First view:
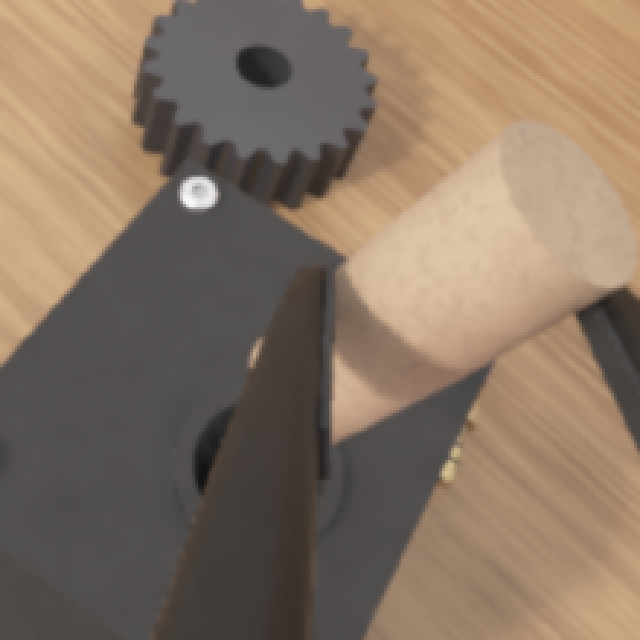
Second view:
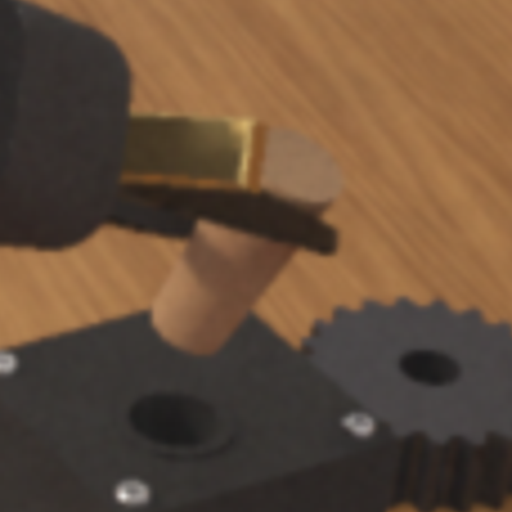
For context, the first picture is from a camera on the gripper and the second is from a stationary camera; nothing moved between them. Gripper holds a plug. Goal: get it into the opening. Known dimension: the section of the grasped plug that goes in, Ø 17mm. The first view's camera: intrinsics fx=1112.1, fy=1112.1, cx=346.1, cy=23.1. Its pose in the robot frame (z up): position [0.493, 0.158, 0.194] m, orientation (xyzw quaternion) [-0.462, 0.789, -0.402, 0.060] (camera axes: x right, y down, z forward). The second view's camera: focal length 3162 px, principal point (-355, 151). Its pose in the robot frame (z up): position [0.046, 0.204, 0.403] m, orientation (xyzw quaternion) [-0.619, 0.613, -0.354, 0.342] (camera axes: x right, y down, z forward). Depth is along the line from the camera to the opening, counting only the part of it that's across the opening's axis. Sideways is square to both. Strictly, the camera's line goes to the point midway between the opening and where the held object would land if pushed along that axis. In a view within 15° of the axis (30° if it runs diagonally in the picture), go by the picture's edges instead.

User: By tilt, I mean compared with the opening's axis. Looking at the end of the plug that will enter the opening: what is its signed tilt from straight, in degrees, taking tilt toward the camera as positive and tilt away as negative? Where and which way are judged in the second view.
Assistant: -8°

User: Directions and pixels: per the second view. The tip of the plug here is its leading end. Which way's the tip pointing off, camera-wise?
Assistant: Away from the camera.

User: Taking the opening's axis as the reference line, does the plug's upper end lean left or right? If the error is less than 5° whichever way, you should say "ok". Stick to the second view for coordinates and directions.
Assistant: right

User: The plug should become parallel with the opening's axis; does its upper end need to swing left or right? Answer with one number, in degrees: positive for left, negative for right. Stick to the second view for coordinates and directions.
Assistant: 21

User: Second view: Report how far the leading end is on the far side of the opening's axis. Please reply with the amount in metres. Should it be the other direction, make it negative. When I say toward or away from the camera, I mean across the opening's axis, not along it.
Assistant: 0.0000
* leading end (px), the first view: (301, 387)
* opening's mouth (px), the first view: (260, 465)
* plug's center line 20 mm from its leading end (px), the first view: (413, 309)
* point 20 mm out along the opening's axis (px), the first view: (298, 393)
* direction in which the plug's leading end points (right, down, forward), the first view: [-0.61, 0.59, 0.53]
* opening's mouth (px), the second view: (175, 419)
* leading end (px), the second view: (187, 324)
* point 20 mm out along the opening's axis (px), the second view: (186, 331)
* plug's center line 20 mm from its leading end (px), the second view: (236, 252)
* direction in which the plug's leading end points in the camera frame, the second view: [-0.33, 0.69, 0.64]
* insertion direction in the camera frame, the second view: [-0.02, 0.86, 0.52]
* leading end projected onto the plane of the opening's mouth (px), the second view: (175, 419)
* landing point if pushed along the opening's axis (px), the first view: (259, 465)

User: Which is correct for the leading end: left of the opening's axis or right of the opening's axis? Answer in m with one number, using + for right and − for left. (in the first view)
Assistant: 0.0000
